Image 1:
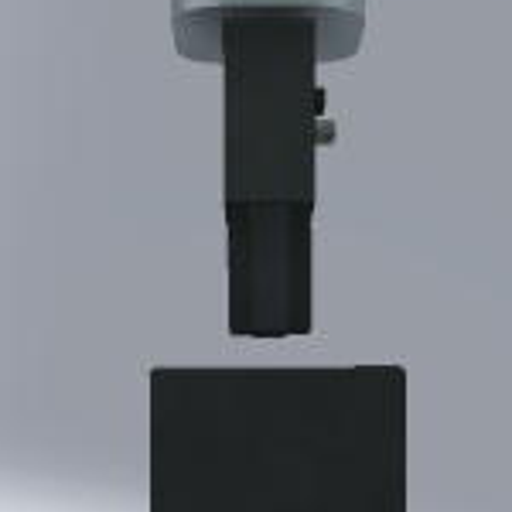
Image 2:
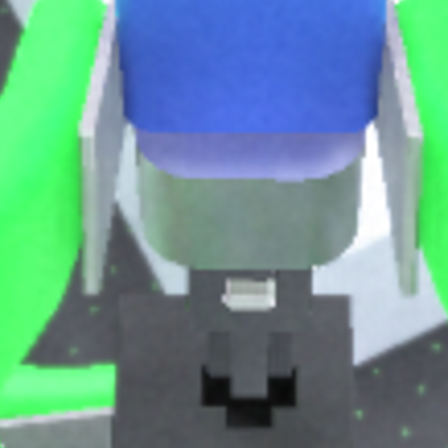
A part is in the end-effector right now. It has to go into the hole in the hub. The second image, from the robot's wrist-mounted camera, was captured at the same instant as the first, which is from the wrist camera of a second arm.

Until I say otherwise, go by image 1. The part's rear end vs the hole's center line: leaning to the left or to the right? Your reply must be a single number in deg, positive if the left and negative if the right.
0
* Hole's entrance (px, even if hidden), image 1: (270, 378)
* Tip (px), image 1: (269, 333)
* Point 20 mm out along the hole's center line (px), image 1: (268, 129)
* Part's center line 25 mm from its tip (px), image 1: (267, 20)
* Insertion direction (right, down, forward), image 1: [0.01, 1.00, 0.05]
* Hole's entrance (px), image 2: (249, 384)
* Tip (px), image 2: (249, 361)
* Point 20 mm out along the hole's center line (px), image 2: (250, 241)
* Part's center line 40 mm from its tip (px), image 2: (250, 26)
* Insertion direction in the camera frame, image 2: [0.01, 0.66, 0.75]
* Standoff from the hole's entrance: 0.36 cm
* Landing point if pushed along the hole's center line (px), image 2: (249, 384)
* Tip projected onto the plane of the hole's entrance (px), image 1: (270, 378)
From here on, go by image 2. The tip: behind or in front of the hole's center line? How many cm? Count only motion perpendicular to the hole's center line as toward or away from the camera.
0.00 cm
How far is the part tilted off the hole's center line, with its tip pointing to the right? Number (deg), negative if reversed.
0
